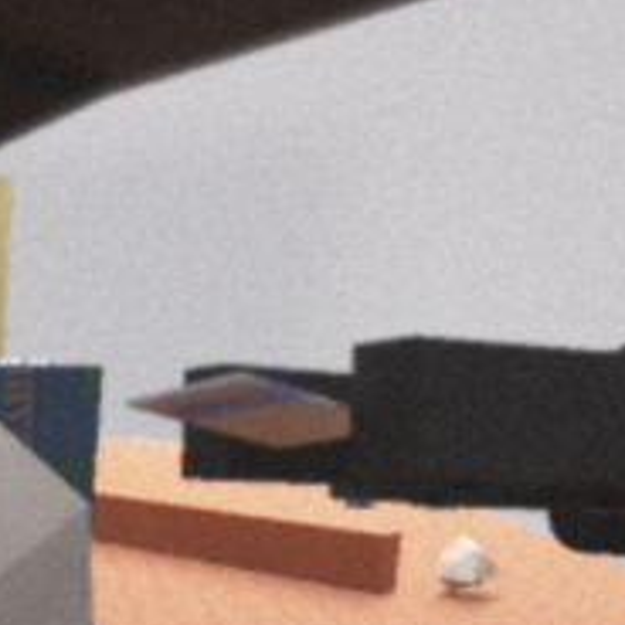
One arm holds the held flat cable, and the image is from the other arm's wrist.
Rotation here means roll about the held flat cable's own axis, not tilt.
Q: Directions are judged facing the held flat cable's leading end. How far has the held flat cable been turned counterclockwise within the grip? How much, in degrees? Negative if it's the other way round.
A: 5
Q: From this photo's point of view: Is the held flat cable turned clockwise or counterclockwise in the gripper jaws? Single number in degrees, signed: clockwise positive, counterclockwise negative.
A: -5
